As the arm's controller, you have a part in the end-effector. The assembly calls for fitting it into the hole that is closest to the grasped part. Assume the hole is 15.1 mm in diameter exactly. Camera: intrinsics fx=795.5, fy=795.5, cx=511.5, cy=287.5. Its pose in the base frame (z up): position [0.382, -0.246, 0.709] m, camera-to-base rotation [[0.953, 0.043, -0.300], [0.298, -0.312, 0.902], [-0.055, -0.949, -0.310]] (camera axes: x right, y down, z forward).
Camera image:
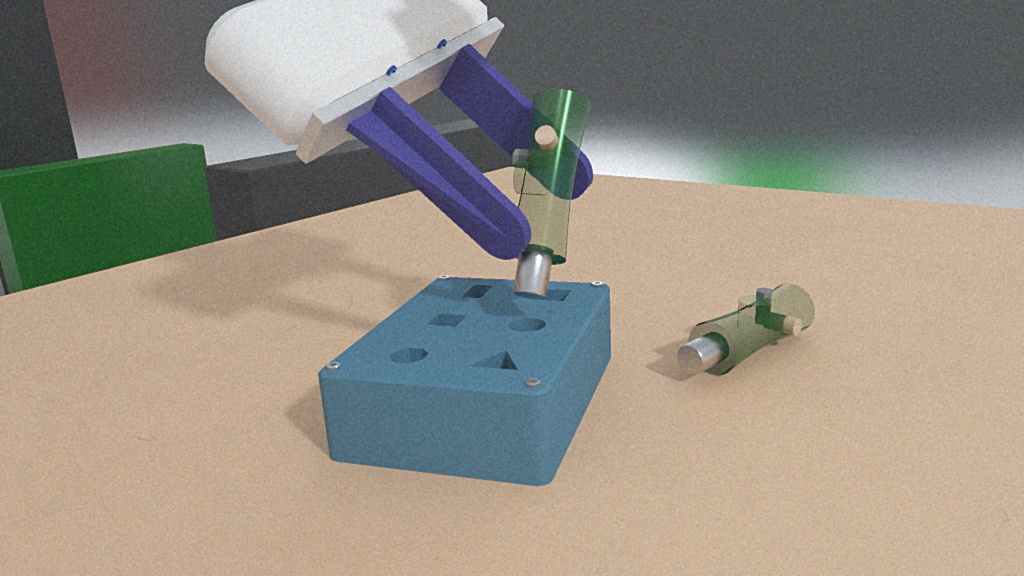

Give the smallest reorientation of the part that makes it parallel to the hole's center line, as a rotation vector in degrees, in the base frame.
[32, -3, 0]

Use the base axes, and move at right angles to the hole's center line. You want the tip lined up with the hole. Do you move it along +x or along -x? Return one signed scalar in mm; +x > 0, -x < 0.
-2

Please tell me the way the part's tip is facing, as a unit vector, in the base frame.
[-0.06, -0.53, -0.84]

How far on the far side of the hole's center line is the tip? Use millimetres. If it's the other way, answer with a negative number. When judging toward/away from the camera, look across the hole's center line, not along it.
-1

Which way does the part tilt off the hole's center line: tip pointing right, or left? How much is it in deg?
12° left

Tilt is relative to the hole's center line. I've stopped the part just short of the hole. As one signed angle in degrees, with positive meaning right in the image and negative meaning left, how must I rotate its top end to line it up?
-12°

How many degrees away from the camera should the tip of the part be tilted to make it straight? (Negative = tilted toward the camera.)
30°

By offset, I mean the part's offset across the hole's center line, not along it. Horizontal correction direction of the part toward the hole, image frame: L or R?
L

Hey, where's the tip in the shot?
(529, 295)

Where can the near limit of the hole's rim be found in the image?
(527, 331)

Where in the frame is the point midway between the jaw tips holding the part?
(555, 218)

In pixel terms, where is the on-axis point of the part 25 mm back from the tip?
(539, 234)

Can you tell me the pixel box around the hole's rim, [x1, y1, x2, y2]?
[508, 318, 546, 331]

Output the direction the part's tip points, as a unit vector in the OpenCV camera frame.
[-0.17, 0.97, -0.20]

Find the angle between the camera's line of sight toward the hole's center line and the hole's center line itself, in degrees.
69

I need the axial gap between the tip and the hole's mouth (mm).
13

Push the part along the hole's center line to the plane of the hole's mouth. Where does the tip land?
(530, 325)

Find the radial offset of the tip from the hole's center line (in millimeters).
2
